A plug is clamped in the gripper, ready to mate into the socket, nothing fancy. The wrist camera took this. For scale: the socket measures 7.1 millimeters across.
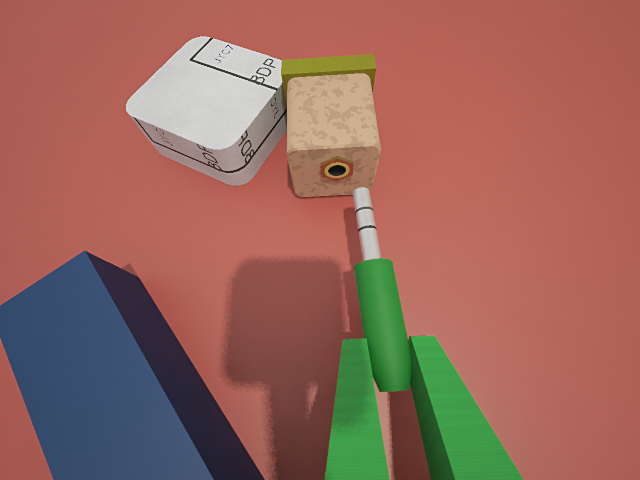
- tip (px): (360, 190)
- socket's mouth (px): (337, 170)
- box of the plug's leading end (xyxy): [354, 186, 366, 193]
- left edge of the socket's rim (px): (328, 171)
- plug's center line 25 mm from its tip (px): (370, 251)
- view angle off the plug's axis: 58°
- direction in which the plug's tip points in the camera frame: [-0.09, -0.91, 0.41]
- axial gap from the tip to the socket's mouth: 10 mm
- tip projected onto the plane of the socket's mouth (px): (358, 168)
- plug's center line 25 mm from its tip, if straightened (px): (367, 251)

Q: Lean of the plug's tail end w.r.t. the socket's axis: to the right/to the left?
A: right

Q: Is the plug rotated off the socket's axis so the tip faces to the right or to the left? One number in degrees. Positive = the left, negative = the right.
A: 3

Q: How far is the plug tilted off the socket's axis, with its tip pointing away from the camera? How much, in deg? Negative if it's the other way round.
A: 0
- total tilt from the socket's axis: 3°
